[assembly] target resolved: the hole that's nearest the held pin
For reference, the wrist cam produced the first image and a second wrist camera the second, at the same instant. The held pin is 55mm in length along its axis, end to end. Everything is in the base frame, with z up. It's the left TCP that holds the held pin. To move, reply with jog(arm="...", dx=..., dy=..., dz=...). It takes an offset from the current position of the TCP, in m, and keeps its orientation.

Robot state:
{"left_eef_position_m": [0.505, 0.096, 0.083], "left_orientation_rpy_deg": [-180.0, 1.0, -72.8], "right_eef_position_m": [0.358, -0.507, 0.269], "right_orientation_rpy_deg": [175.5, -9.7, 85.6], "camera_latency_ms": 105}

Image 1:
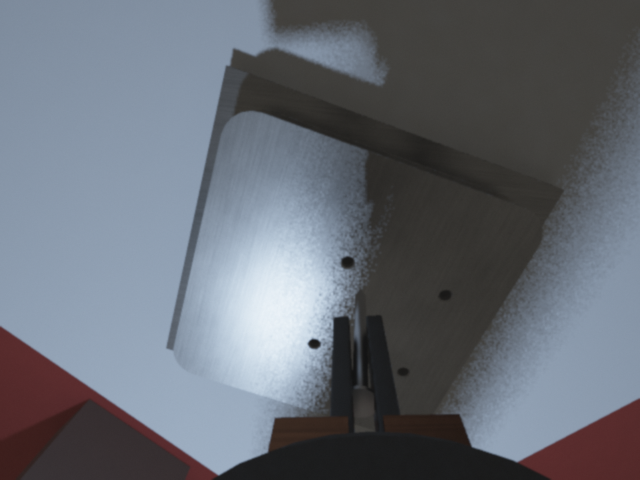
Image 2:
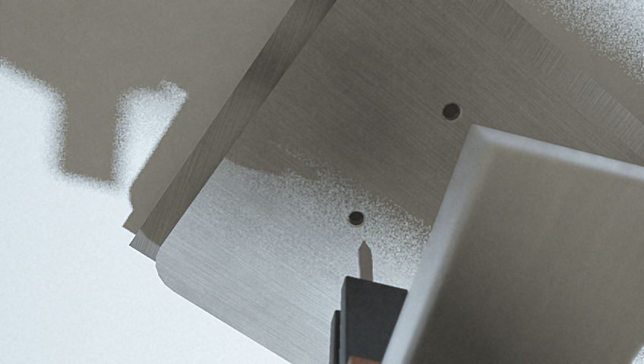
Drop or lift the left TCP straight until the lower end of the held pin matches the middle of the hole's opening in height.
jog(arm="left", dx=0.000, dy=0.000, dz=-0.023)
